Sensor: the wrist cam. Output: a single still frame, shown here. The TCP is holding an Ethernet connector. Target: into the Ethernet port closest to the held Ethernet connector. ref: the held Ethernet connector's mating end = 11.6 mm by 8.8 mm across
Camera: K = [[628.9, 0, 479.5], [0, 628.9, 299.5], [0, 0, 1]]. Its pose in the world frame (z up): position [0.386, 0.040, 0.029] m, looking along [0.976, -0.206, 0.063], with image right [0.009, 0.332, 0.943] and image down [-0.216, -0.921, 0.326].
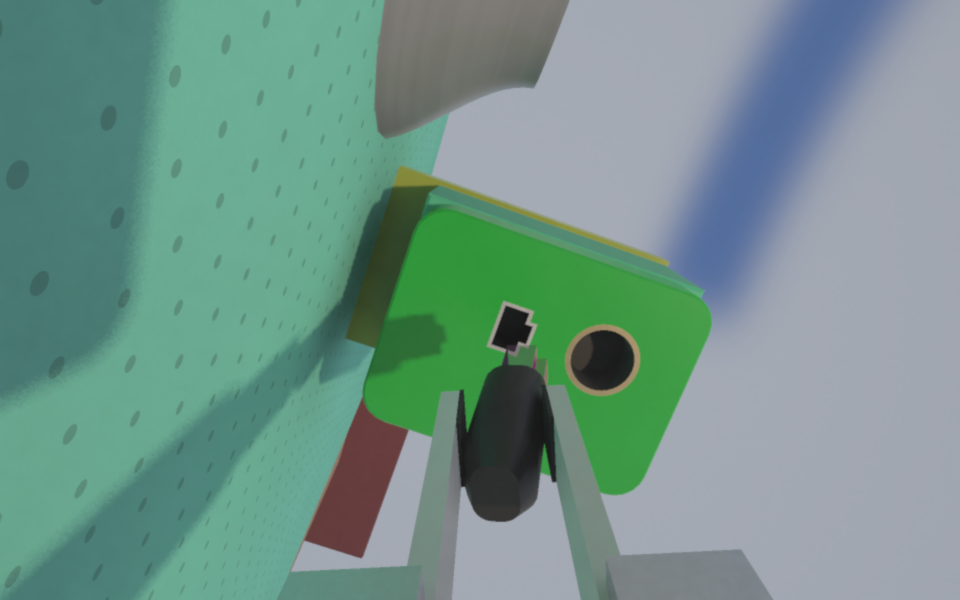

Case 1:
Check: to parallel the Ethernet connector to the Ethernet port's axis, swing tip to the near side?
No
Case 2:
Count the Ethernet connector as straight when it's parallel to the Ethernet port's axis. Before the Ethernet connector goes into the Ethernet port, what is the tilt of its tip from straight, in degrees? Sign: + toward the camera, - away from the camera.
+6.3°
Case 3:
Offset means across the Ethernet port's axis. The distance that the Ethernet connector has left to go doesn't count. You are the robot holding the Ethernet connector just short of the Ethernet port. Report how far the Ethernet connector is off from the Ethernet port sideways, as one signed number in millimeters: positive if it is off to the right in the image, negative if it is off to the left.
+1.9 mm
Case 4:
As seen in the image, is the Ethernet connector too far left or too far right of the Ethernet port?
Too far right
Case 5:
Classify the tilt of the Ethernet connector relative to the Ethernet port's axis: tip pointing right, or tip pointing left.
Right
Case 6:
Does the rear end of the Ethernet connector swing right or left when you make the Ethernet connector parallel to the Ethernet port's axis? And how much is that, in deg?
Right, 9.7°
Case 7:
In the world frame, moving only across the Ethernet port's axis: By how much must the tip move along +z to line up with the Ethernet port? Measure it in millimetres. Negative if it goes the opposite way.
-1.7
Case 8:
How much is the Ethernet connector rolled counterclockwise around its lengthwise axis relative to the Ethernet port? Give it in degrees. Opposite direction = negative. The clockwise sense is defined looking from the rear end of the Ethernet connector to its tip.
23.1
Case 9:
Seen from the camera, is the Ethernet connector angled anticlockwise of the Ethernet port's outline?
Yes
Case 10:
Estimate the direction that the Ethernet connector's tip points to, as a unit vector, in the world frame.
[0.98, 0.19, 0.10]
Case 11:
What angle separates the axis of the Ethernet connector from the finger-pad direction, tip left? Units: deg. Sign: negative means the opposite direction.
-9.2
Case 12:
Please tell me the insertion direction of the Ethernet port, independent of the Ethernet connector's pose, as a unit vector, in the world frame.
[1.00, 0.01, 0.00]
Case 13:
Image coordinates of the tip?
(523,367)
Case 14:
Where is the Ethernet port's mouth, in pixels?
(510,328)
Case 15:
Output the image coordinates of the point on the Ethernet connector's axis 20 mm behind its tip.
(513,412)
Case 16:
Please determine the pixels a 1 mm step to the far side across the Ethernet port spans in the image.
3.4
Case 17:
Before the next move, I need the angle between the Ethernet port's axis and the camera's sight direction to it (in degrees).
15.9°
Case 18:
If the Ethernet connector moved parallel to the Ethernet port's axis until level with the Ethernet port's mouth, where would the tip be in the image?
(516,328)
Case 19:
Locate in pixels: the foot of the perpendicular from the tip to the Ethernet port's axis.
(515,369)
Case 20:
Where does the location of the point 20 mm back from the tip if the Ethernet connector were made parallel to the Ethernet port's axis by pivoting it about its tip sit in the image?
(528,401)
